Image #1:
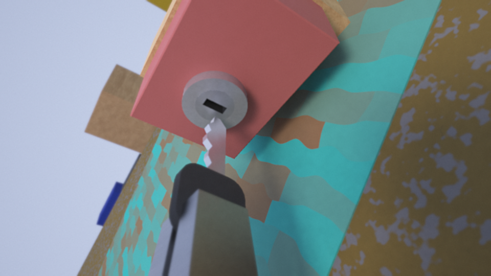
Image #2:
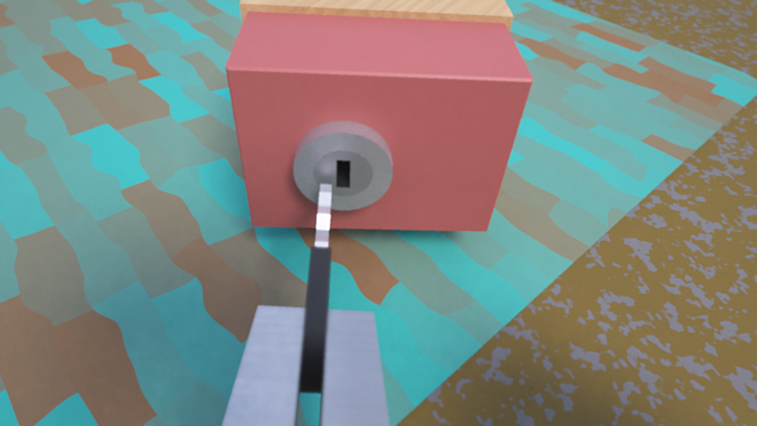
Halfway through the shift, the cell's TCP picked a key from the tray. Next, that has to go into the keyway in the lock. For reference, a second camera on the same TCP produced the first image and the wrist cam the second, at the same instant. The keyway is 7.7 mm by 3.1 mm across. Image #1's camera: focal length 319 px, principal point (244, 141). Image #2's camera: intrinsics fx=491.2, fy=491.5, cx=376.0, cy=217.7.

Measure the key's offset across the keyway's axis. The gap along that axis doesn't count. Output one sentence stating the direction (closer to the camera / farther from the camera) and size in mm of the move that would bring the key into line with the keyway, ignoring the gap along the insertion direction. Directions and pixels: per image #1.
Move it 4 mm closer to the camera.

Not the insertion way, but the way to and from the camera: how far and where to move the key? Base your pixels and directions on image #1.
4 mm closer to the camera

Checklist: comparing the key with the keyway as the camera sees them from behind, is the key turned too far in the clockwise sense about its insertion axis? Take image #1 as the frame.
Yes
